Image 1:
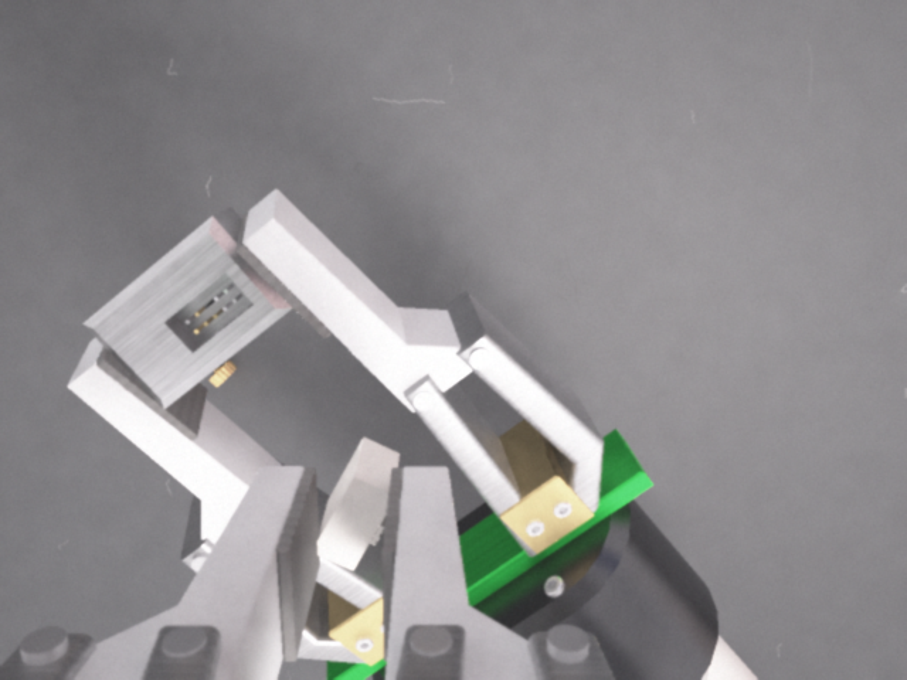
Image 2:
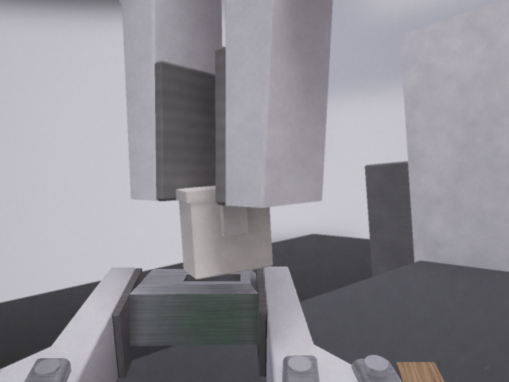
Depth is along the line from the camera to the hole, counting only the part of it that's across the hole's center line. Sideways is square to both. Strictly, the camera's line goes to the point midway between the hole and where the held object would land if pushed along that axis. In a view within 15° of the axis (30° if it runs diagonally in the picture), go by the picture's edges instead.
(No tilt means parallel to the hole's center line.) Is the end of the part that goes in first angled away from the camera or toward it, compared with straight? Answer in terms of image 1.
toward
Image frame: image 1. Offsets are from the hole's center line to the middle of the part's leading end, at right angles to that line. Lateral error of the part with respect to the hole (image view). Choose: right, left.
Right
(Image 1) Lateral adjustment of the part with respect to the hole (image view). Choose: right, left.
Left
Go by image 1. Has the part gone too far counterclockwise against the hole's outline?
Yes
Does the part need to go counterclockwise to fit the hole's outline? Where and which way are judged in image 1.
No
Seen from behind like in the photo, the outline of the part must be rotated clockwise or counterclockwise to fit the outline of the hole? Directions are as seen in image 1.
clockwise
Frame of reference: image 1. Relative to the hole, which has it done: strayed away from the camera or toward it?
away
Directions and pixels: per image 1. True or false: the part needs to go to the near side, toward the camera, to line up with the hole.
True
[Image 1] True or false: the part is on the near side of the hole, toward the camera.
False
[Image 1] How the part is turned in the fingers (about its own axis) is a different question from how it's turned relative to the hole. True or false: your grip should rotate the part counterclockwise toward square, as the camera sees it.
True
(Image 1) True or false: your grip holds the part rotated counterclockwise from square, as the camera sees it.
False
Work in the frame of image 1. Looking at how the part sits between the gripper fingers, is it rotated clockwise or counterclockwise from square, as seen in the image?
Clockwise
